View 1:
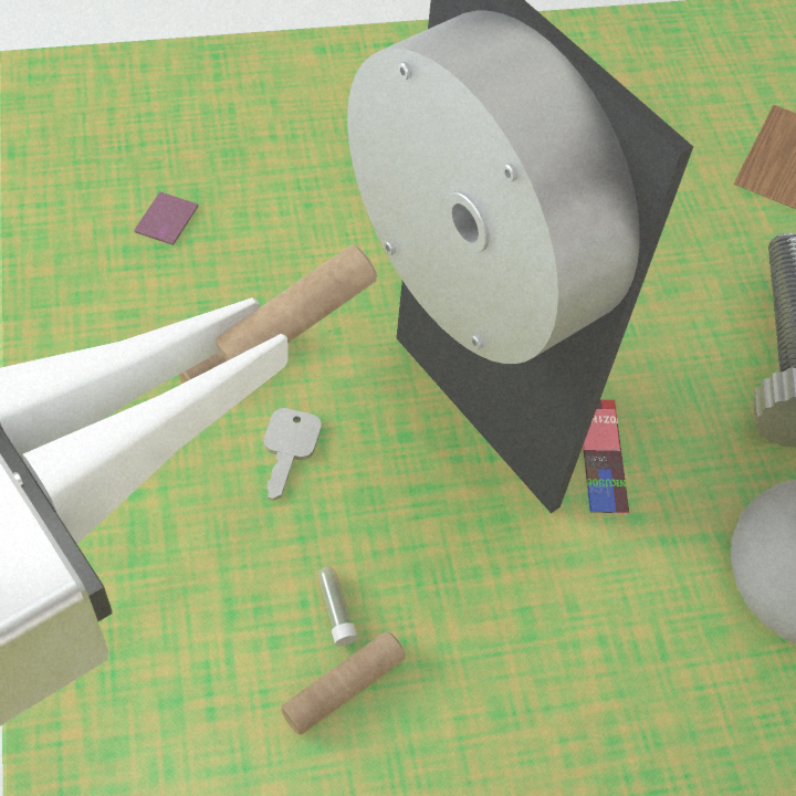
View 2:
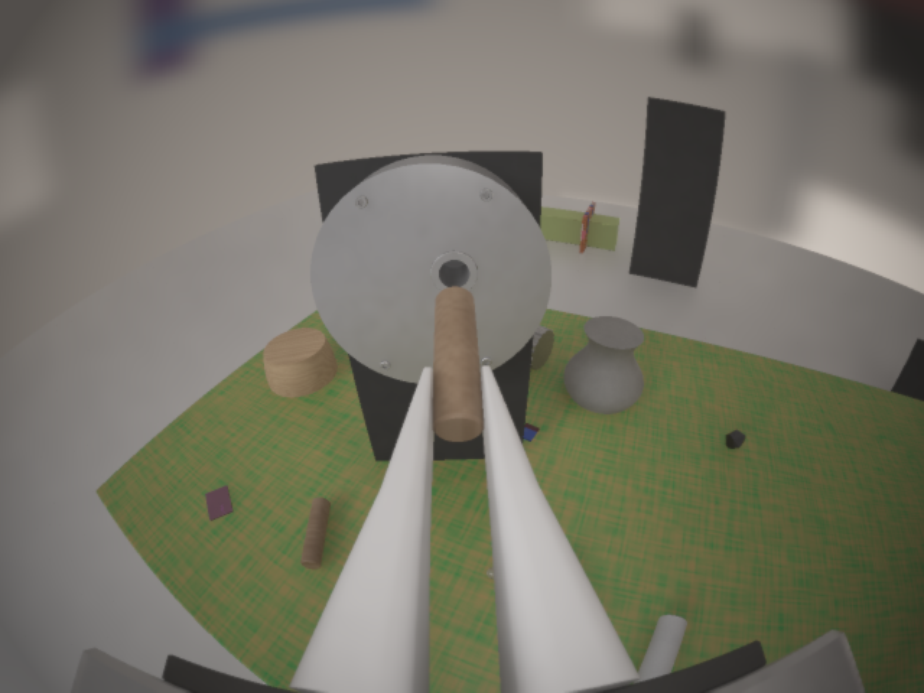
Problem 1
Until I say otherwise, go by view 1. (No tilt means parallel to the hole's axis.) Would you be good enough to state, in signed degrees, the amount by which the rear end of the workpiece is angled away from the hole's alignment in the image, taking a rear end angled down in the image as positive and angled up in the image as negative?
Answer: +7°
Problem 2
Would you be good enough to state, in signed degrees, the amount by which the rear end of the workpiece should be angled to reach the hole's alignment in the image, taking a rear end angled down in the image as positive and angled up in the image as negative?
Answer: -7°
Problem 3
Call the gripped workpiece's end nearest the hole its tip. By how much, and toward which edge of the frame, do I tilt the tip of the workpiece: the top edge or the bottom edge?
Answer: 7° toward the bottom edge
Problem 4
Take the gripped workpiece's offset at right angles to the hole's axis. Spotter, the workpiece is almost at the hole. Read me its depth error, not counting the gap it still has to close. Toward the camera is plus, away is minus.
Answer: +7.1 mm
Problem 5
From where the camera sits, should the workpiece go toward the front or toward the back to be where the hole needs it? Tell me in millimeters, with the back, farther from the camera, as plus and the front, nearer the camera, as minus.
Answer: +7.1 mm
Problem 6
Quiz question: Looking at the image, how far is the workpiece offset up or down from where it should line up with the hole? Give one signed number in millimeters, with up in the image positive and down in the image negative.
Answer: +4.3 mm
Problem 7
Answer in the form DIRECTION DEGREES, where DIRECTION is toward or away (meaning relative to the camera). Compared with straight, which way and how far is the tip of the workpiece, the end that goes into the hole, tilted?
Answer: toward 10
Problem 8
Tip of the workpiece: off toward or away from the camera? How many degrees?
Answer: Toward, 10°
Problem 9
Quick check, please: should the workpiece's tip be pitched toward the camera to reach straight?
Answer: No
